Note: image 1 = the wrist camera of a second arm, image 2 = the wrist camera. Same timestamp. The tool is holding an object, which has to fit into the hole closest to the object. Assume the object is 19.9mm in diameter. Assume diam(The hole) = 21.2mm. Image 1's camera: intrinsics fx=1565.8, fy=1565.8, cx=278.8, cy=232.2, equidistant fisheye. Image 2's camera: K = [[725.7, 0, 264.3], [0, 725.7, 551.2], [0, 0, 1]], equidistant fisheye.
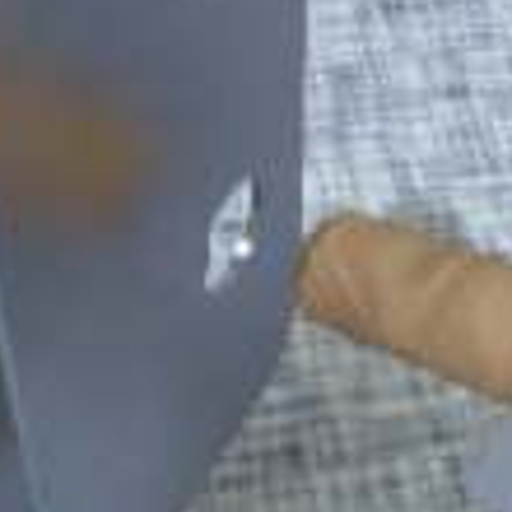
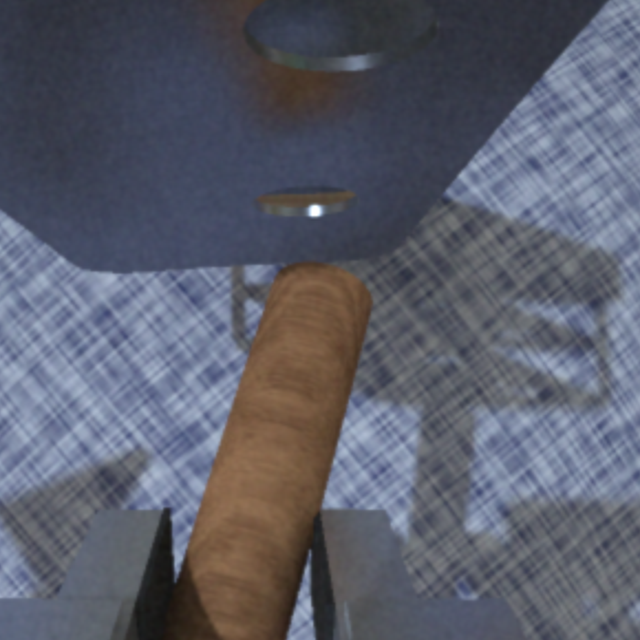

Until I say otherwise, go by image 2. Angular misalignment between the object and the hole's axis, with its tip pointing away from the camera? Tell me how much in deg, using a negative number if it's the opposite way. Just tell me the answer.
28

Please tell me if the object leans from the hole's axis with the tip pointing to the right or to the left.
right

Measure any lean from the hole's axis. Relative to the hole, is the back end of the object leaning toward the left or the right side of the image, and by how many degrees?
Toward the left side, 15 degrees

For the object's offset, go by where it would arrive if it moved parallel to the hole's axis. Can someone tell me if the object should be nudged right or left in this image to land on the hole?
It should be nudged left.

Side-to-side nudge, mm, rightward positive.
-2.2 mm

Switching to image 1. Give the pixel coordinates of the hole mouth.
(232, 235)

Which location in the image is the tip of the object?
(341, 269)

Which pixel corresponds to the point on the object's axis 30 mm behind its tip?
(468, 317)

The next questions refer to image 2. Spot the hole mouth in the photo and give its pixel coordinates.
(306, 202)

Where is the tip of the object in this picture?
(322, 294)

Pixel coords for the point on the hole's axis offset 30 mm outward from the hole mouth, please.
(314, 348)

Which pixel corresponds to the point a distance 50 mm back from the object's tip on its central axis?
(254, 529)

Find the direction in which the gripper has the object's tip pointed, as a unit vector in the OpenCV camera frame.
[0.26, -0.93, 0.27]

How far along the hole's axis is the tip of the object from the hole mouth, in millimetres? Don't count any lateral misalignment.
19.3 mm

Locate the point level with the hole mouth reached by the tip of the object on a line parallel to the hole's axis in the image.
(317, 201)

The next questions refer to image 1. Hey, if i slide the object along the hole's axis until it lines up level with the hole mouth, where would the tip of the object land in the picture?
(238, 227)

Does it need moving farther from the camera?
No.
